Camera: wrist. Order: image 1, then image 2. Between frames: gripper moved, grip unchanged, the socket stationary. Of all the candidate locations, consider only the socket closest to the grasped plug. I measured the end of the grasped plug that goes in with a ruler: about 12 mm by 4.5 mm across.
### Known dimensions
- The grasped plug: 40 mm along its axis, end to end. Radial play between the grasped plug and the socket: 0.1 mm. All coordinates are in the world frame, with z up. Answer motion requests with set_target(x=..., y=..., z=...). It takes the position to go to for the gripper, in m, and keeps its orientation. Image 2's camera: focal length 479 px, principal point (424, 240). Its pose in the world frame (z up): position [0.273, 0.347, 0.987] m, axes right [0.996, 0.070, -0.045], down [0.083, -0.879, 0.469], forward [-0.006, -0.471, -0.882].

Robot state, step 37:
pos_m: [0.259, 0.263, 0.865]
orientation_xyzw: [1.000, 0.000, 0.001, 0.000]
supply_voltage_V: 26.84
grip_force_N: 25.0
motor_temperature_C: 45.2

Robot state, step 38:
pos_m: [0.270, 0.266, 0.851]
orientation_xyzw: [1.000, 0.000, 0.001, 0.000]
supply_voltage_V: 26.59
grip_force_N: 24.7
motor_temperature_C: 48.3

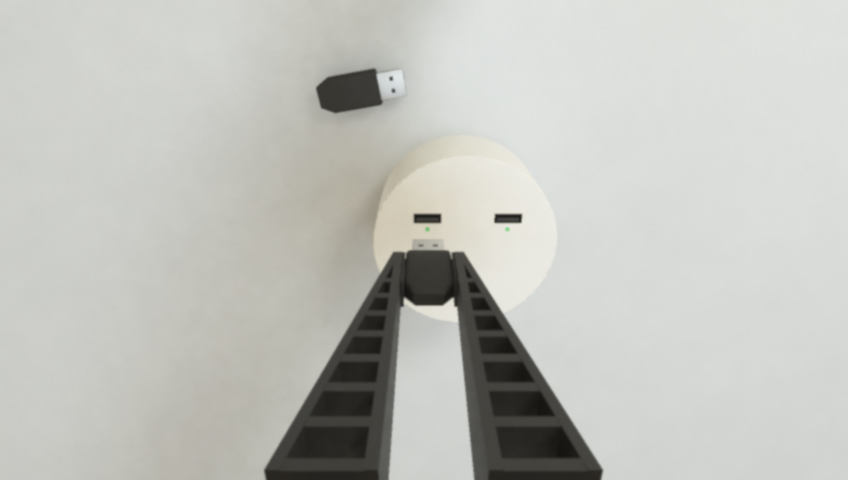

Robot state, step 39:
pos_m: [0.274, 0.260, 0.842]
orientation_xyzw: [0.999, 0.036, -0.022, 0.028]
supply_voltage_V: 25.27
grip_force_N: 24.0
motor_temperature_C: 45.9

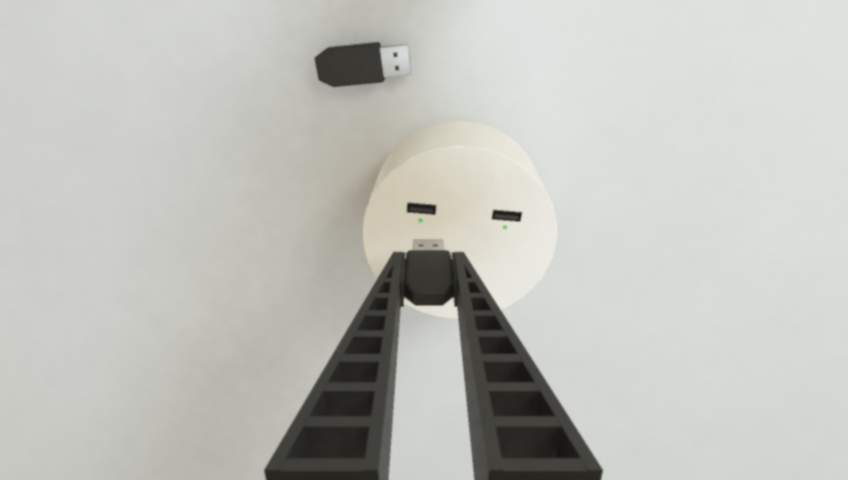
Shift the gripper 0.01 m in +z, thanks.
set_target(x=0.274, y=0.260, z=0.852)
